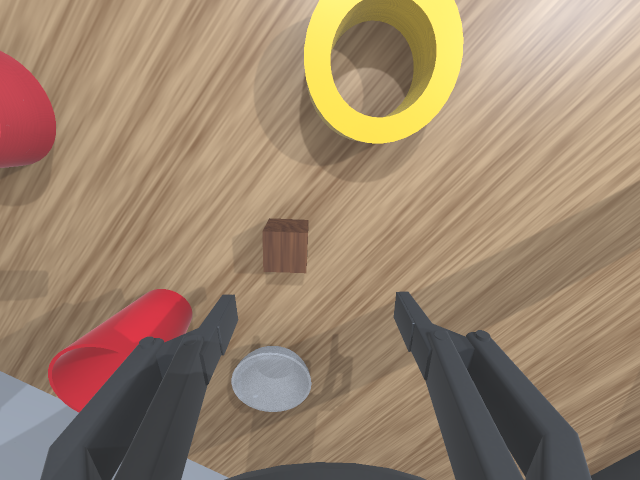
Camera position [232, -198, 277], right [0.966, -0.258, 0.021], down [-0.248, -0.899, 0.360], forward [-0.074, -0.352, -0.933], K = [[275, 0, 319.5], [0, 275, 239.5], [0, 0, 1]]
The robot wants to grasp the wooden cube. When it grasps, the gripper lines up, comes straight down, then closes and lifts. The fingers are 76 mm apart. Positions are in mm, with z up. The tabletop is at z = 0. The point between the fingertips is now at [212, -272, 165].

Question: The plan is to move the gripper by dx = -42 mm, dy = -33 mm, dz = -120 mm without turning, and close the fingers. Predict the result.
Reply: The fingers miss it, and close on air.
